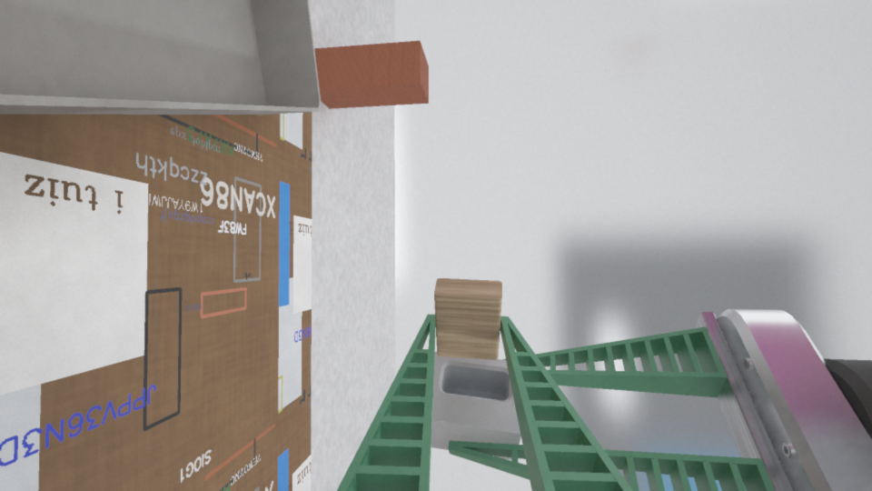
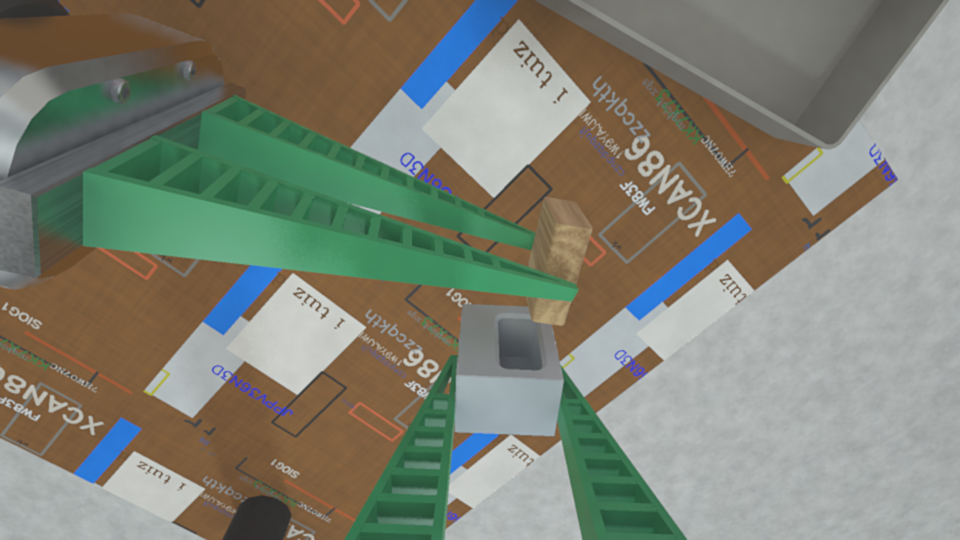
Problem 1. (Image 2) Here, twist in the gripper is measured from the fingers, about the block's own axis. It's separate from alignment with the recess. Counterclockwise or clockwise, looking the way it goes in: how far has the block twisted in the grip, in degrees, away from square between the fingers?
clockwise, 6 degrees

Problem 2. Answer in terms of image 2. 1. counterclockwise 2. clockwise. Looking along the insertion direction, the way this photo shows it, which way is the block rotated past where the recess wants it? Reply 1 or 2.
1

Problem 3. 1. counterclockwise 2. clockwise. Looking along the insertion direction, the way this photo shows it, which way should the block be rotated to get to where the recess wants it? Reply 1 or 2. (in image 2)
2

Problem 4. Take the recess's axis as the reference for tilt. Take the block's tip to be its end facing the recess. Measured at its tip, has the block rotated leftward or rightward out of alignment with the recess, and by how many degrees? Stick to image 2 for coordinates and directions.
Leftward, 7°

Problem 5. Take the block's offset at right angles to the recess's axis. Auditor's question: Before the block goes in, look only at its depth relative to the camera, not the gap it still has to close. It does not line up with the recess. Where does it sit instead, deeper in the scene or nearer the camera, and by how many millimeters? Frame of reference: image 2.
Deeper in the scene, 6 mm

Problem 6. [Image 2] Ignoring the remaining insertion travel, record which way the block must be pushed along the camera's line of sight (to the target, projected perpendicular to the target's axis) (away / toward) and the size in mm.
Toward, 6 mm

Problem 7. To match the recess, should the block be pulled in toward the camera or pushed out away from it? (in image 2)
Pulled in

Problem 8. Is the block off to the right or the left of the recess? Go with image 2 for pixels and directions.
It's off to the right.

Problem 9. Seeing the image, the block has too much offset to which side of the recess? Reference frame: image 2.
The right

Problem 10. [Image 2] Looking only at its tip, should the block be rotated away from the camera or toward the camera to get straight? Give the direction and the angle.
Away from the camera, 4°

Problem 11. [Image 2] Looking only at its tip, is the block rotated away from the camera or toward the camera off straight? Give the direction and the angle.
Toward the camera, 4°

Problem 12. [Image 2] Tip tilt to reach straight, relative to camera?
4° away from the camera.
